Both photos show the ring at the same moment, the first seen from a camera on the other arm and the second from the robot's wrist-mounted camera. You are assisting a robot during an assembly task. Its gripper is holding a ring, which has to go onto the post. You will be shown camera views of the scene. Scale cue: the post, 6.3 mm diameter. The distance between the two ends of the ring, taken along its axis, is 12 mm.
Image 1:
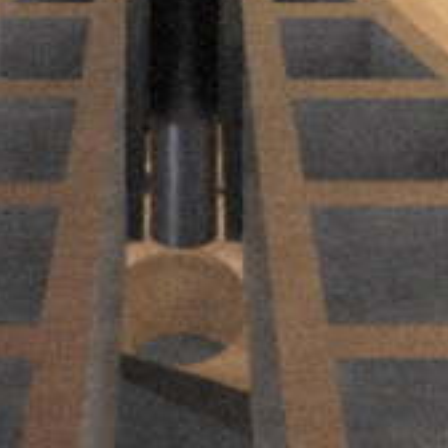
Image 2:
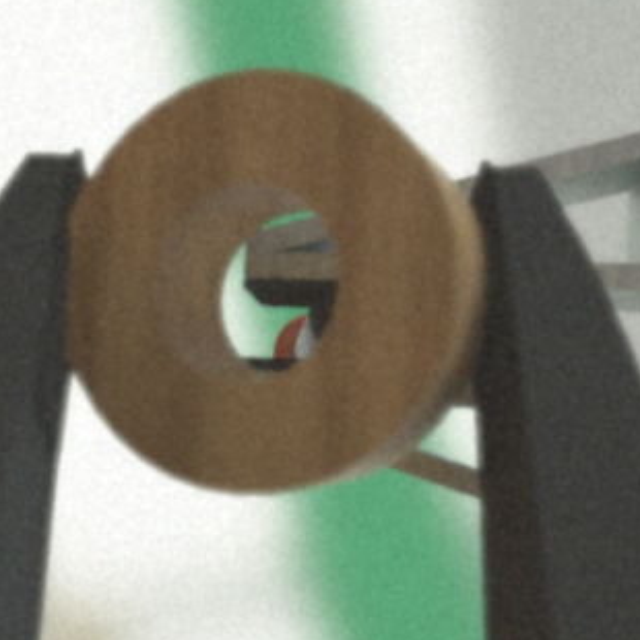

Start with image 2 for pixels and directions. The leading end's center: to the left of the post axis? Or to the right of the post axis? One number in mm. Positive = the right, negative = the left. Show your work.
Leading end at (303, 299), post at (345, 317)
Gap along the axis ≈ 9.2 mm
Pushed straight on, it lands at (299, 310)
Its miss has a component of 46.1 px to the left
Scale that way ≈ 11.89 px/mm
Offset = 46.1 / 11.89 = 3.9 mm
Answer: -3.9

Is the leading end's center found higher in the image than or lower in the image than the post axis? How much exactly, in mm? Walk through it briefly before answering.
Leading end at (303, 299), post at (345, 317)
Gap along the axis ≈ 9.2 mm
Pushed straight on, it lands at (299, 310)
Its miss has a component of 7.9 px toward the top of the picture
Scale that way ≈ 11.85 px/mm
Offset = 7.9 / 11.85 = 0.7 mm
Answer: higher, 0.7 mm

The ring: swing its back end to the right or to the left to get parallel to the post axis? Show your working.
Leading end at (303, 299)
10 mm back along its center line: (255, 286)
If it were straight, that would be at (307, 285)
The difference has a component of 52.2 px to the left
At about 14.82 px/mm, that's 52.2 / 14.82 = 3.5 mm
Its back end leans asin(3.5 / 10) = 20° that way, so its leading end points to the right
Answer: right
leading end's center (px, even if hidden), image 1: (179, 304)
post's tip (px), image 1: (183, 232)
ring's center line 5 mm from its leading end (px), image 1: (179, 340)
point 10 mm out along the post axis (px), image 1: (183, 335)
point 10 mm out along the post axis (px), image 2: (354, 307)
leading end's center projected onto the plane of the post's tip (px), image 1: (179, 211)

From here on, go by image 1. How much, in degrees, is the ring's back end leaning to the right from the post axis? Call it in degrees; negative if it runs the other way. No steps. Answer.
1
